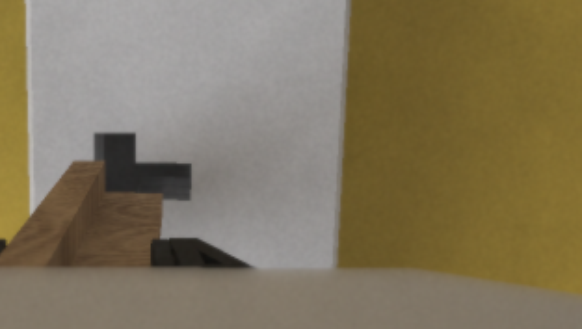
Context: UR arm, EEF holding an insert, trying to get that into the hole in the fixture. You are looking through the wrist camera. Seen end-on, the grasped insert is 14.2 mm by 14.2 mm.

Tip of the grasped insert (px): (118, 205)
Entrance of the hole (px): (142, 181)
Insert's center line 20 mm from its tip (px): (109, 228)
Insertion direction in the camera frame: [0.09, -0.25, 0.96]
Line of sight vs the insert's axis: 10°
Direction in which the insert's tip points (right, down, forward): [0.08, -0.22, 0.97]

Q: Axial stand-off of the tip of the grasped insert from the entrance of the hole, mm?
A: Unclear from nearly end-on: roughly 0 to 18 mm. A side view would help.
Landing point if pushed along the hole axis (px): (121, 194)
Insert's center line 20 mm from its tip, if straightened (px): (109, 233)

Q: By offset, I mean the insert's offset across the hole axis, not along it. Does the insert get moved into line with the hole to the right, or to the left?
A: right

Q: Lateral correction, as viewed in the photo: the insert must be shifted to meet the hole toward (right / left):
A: Right

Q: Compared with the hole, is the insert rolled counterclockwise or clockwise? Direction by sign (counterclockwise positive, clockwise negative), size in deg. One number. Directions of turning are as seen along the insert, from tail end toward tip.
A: -1

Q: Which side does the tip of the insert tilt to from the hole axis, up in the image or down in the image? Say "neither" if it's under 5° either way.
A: neither

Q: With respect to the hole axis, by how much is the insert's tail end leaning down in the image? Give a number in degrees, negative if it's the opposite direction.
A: -2

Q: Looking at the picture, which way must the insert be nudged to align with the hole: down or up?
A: Up

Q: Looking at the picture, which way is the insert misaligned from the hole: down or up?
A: Down
